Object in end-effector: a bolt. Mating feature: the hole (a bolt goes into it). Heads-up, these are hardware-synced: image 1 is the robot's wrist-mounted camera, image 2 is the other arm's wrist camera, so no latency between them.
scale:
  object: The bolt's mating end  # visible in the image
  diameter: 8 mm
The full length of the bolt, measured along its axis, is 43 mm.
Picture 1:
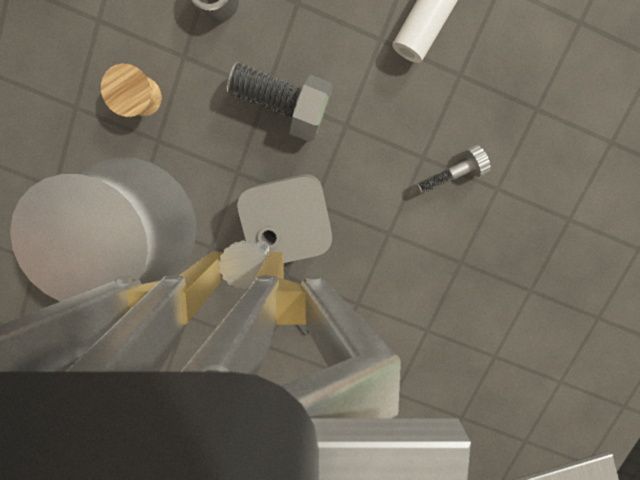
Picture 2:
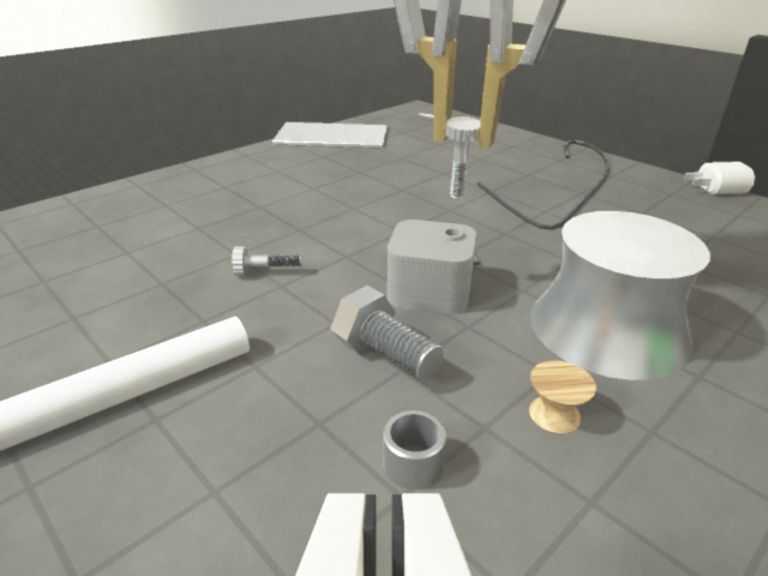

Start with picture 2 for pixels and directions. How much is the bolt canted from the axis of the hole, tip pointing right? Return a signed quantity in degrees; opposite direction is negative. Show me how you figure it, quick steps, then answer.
Tip at x=456, y=195
30 mm back along its center line: x=461, y=146
If it were straight, that would be at x=460, y=144
The difference has a component of 1.1 px right
At about 1.84 px/mm, that's 1.1 / 1.84 = 0.6 mm
Its back end leans asin(0.6 / 30) = 1° that way, so its tip points left
Answer: -1
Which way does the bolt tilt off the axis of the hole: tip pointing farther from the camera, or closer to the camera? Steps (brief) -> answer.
Tip at x=456, y=195
30 mm back along its center line: x=461, y=146
If it were straight, that would be at x=460, y=144
The difference has a component of 1.4 px closer to the camera
At about 0.62 px/mm, that's 1.4 / 0.62 = 2.3 mm
Its back end leans asin(2.3 / 30) = 4° that way, so its tip points farther from the camera
Answer: farther
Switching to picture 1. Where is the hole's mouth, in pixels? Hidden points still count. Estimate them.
x=268, y=237
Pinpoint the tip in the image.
x=261, y=248
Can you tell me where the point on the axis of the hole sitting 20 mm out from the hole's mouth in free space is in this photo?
x=264, y=245
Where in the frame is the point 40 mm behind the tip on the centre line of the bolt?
x=243, y=264
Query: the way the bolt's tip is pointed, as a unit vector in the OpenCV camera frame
[0.04, -0.14, 0.99]
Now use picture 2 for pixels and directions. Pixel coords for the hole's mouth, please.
x=452, y=232
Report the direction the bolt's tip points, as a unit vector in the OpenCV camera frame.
[-0.01, 0.79, 0.61]
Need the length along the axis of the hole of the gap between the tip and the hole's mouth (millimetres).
23.9 mm
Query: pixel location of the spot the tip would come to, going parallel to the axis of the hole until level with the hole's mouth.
x=453, y=232
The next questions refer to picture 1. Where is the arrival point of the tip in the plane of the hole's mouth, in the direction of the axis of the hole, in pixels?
x=268, y=238
